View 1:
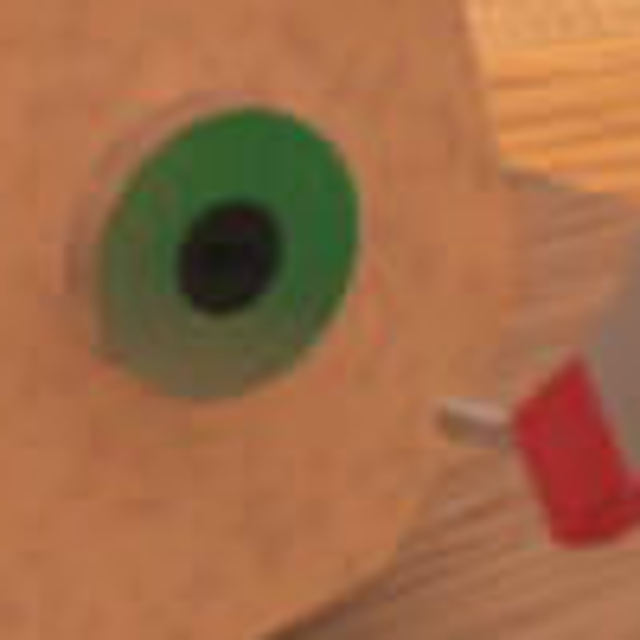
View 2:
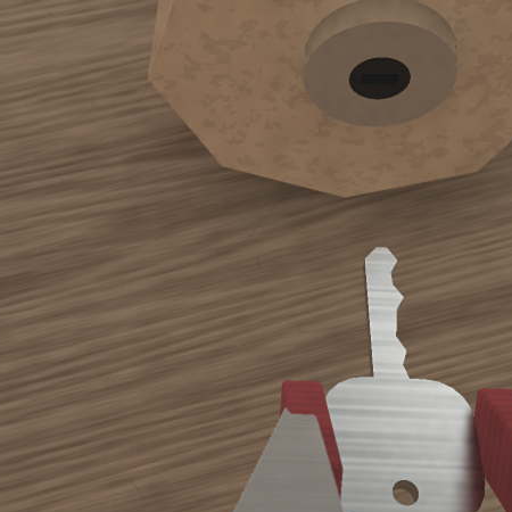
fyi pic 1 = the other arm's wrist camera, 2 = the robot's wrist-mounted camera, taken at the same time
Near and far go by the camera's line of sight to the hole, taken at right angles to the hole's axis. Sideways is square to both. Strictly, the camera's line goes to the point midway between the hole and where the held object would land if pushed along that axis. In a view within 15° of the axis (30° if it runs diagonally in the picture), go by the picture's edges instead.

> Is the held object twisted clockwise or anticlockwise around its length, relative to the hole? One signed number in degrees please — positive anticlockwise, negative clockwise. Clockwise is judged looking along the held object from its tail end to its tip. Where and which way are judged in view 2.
-4
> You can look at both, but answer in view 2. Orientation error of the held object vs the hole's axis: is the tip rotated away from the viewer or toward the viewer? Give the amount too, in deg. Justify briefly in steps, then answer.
If it were straight, the held object would be seen about 62° from end-on
It's seen about 50° from end-on
Its tail end leans 62 - 50 = 12° toward the viewer, so its tip points away from the viewer
Final answer: 12° away
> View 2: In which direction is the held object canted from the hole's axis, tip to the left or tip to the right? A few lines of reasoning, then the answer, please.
Tip at (380, 251)
30 mm back along its center line: (393, 390)
If it were straight, that would be at (383, 405)
The difference has a component of 10.2 px to the right
At about 6.0 px/mm, that's 10.2 / 6.0 = 1.7 mm
Its tail end leans asin(1.7 / 30) = 3° that way, so its tip points to the left
Final answer: left
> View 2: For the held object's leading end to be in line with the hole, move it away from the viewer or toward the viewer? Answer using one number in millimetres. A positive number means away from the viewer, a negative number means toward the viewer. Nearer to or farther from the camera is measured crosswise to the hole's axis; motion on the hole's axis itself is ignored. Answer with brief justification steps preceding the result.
View 2: tip at (380, 251), hole at (379, 79)
View 1: tip at (443, 413), hole at (229, 257)
Let g be the gap along the axis, d the offset away from view 2's camera, and s the offset to the right in view 2
s ≈ -0.4 mm
In view 2 it looks 31.2 mm out along the axis: 0.75 g + 0.66 d = 31.2
In view 1 it looks 1.9 mm across the axis (down is positive): 0.8 d - 0.6 s = 1.9
Solving: g = 39.8 mm, d = 2.1 mm
Final answer: -2.1
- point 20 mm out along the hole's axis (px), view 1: (334, 321)
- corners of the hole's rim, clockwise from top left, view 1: (199, 245), (261, 240), (258, 269), (196, 275)
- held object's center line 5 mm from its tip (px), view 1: (477, 422)
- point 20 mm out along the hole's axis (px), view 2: (381, 159)
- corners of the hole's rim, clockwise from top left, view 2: (362, 73), (398, 74), (396, 84), (361, 83)
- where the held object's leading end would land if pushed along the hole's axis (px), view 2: (377, 85)
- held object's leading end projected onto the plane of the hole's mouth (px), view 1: (225, 277)
